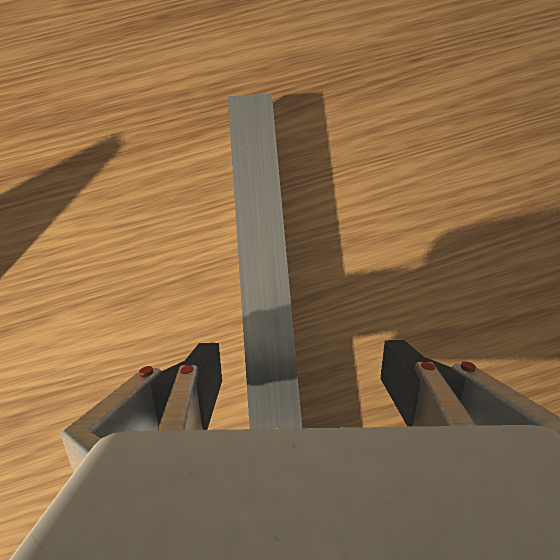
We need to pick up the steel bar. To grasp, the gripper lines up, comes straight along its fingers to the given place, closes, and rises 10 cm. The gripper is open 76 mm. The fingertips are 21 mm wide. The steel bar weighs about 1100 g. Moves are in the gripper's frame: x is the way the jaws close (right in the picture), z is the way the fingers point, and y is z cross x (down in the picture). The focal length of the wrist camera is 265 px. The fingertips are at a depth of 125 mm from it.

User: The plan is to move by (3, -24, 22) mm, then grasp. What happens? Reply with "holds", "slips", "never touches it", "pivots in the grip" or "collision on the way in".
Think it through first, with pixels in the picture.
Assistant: Open fingertips: (231, 298) and (376, 296)
Their height above the table: 18 mm
Way in: clear.
The fingers overlap it by 13 mm from their tips.
Width at the pads: 24 mm
Once gripped, the pads press on it head-on.
Weight: about 1100 g
Center of mass: (267, 300)
The pads can hold that.
Answer: holds

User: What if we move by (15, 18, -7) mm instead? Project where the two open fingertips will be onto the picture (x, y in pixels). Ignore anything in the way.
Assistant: (252, 404) and (416, 402)
